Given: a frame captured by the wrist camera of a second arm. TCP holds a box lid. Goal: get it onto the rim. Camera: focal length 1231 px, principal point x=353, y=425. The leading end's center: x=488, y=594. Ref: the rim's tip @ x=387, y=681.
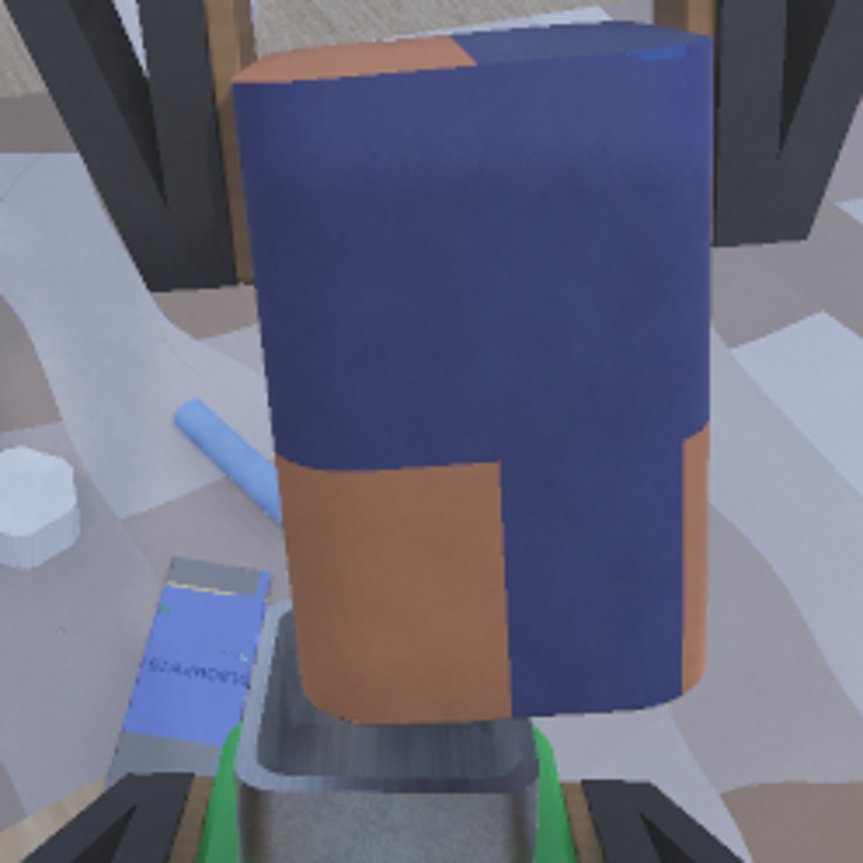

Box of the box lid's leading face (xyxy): [295, 492, 727, 736]
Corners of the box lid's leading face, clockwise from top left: x=321, y=514, x=626, y=492, x=727, y=709, x=295, y=736
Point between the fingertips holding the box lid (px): x=468, y=251
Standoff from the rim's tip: 4.9 mm
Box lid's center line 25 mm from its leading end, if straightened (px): x=506, y=82
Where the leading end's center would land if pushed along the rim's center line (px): x=484, y=680

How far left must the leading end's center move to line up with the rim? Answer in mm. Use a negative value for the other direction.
5.0

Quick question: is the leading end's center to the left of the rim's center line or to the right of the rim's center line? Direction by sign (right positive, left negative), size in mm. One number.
5.0

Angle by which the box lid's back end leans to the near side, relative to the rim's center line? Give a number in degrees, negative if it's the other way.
1

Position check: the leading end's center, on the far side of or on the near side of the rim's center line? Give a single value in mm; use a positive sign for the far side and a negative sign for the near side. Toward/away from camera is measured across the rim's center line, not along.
0.5

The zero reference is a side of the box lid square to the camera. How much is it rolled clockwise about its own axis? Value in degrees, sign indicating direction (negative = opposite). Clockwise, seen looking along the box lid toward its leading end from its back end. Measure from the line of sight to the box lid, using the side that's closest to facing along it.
-3
